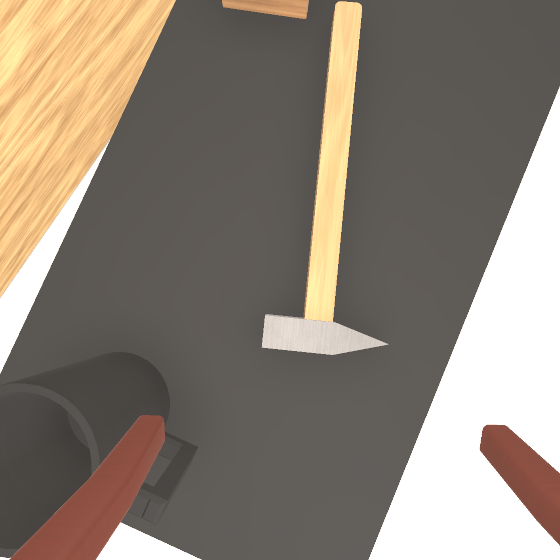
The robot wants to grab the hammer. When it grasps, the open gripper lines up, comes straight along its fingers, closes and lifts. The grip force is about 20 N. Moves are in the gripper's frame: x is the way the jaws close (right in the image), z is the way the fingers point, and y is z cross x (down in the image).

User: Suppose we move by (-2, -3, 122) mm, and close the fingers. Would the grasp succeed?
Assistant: No
